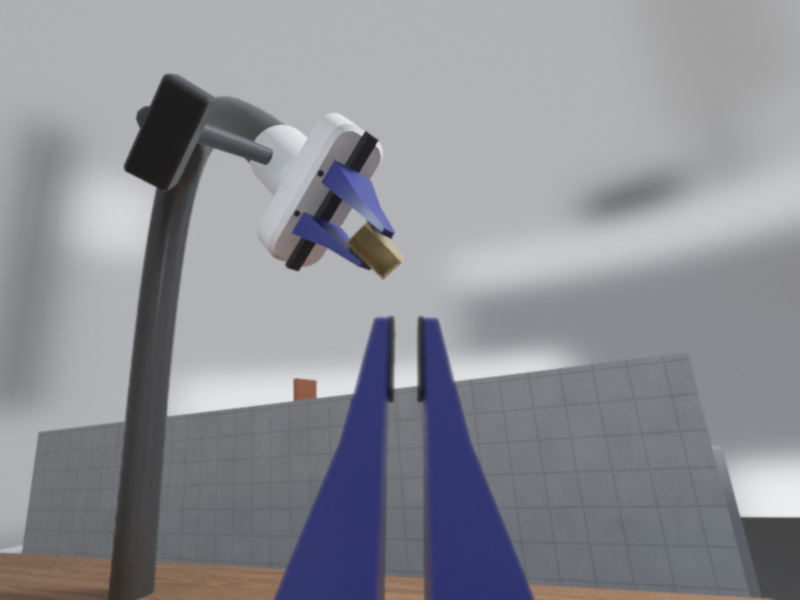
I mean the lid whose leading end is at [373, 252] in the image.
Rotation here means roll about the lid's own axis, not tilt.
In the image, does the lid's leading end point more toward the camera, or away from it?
toward
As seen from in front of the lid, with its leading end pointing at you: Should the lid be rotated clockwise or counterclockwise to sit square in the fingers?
counterclockwise
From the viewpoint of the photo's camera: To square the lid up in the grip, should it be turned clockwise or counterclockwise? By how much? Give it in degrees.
counterclockwise, 13°
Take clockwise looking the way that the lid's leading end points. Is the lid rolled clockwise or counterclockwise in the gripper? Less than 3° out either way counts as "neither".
counterclockwise
